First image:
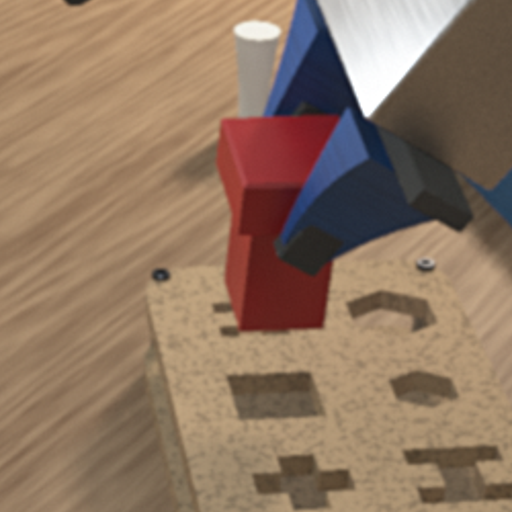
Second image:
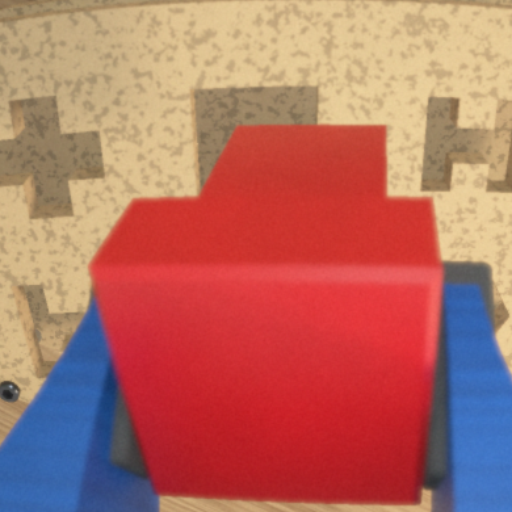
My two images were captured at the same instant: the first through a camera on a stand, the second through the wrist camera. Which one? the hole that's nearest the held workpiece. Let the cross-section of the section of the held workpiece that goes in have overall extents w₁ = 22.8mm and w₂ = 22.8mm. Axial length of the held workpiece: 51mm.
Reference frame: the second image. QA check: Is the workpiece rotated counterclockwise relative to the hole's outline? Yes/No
Yes
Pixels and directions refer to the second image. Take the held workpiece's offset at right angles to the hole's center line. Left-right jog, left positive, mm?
10 mm
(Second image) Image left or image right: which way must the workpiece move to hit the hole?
Image left
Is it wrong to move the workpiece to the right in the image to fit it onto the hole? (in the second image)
Yes
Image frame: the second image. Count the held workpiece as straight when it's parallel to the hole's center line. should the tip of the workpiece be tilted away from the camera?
yes
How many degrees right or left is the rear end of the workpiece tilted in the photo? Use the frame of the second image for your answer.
8° left.
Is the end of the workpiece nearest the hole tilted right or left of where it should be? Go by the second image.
right
